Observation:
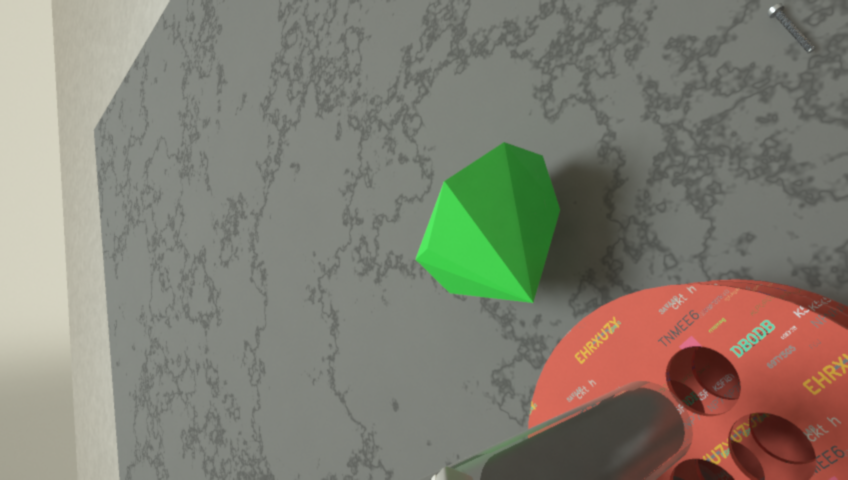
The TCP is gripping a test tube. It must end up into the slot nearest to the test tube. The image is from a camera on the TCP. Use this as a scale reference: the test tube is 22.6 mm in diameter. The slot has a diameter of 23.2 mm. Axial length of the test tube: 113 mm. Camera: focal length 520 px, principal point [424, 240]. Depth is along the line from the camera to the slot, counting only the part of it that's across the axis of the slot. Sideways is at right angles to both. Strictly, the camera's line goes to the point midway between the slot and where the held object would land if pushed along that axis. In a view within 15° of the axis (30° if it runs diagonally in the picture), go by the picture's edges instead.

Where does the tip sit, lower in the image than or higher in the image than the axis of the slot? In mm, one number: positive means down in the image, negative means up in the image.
3

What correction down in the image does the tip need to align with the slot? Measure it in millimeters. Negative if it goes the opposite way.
-3

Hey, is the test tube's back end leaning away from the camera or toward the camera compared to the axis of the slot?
away

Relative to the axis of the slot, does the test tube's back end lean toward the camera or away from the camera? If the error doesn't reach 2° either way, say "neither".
away

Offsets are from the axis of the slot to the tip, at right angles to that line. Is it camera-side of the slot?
No.

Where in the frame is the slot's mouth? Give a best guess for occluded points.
[701, 380]

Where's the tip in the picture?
[650, 421]

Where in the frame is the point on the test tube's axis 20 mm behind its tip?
[618, 441]

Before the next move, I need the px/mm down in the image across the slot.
3.4

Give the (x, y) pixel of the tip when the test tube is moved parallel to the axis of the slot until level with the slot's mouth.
[698, 392]

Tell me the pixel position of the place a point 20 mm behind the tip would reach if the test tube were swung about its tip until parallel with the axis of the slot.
[620, 439]
